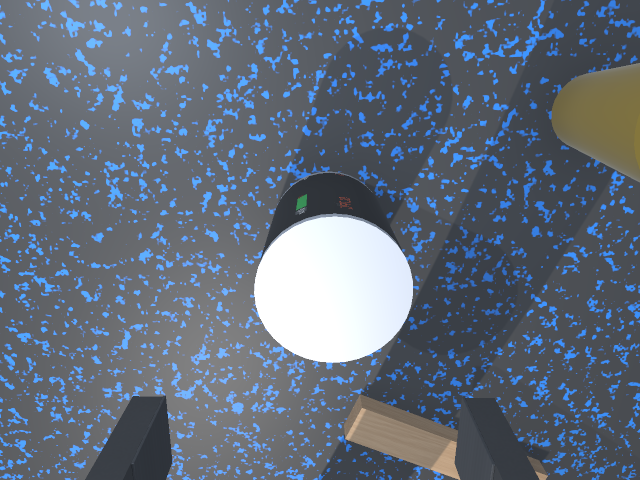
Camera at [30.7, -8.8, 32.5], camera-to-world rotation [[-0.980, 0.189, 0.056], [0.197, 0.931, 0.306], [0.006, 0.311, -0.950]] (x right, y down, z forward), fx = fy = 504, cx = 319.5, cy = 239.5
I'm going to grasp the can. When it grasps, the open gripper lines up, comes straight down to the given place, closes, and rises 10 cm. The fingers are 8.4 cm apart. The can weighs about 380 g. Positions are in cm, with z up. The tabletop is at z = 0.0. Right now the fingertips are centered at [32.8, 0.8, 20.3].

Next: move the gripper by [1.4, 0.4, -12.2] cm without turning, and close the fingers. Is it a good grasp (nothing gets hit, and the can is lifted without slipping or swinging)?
No.

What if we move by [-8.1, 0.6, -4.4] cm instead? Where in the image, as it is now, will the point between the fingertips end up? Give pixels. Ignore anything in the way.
[532, 324]

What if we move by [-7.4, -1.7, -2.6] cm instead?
[529, 295]

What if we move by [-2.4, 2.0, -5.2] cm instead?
[382, 372]

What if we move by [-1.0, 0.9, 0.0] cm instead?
[353, 449]

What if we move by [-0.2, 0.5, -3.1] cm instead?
[322, 381]

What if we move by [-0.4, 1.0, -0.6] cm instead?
[334, 441]

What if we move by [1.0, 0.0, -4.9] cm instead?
[289, 348]
